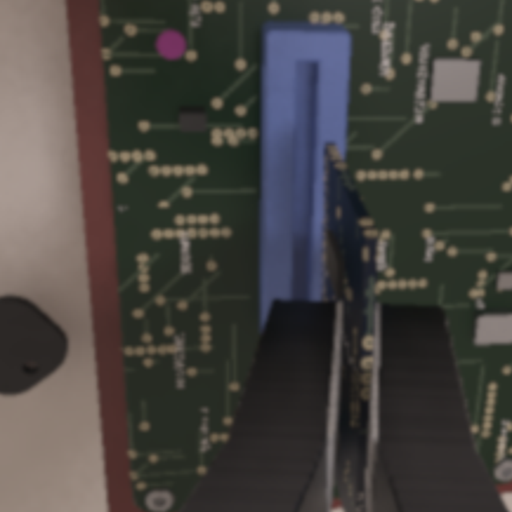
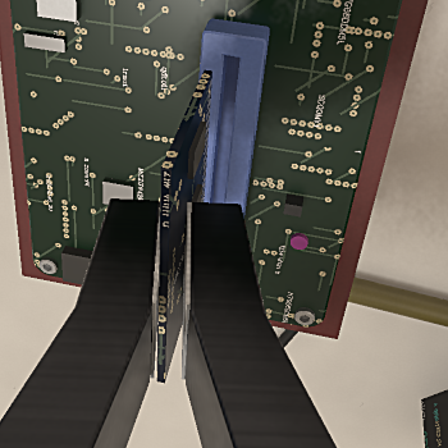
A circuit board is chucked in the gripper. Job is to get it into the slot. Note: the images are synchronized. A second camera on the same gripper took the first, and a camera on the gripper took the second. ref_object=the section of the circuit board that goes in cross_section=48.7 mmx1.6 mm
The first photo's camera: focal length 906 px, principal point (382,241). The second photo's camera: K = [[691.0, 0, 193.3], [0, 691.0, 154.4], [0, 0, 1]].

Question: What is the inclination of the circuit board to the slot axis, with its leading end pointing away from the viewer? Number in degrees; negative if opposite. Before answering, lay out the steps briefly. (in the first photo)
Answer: Leading end at (326,285)
30 mm back along its center line: (360,393)
If it were straight, that would be at (360,393)
The difference has a component of 0.0 px away from the viewer
At about 6.2 px/mm, that's 0.0 / 6.2 = 0.0 mm
Its rear end leans asin(0.0 / 30) = 0° that way
Answer: 0
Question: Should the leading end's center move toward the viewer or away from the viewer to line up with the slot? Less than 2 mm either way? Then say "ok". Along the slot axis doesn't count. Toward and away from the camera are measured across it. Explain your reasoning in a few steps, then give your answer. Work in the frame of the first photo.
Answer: The first photo: leading end at (326,285), slot at (304,206)
The second photo: leading end at (202,175), slot at (221,155)
Let g be the gap along the axis, d the offset away from the first photo's camera, and s the offset to the right in the first photo
s ≈ -0.5 mm
In the first photo it looks 13.2 mm out along the axis: 0.41 g + 0.91 d = 13.2
In the second photo it looks 5.2 mm out along the axis: 0.56 g - 0.73 d + 0.38 s = 5.2
Solving: g = 18.0 mm, d = 6.4 mm
Answer: toward
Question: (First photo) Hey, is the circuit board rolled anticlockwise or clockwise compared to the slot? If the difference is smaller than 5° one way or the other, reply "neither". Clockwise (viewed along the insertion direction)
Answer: neither
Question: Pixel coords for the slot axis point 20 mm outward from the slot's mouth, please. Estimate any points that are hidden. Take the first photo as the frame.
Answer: (320,257)
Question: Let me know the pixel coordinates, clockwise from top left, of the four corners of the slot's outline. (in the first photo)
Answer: (297,62), (319,63), (309,330), (290,331)
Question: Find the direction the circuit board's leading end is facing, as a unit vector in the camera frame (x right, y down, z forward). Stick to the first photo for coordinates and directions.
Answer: [-0.20, -0.43, 0.88]
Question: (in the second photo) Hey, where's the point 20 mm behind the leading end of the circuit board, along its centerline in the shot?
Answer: (180,236)
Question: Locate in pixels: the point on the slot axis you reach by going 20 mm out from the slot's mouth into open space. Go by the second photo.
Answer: (205,207)
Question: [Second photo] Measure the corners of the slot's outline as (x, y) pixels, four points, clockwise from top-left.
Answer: (223,56), (239,58), (219,239), (206,236)
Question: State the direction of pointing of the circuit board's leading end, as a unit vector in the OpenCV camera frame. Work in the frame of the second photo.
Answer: [0.21, -0.54, 0.82]
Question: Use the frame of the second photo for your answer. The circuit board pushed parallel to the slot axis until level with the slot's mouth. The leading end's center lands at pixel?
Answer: (217,131)
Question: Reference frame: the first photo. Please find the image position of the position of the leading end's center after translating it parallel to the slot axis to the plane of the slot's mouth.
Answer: (311,238)
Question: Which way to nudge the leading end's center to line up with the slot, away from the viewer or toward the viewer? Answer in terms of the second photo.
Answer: away
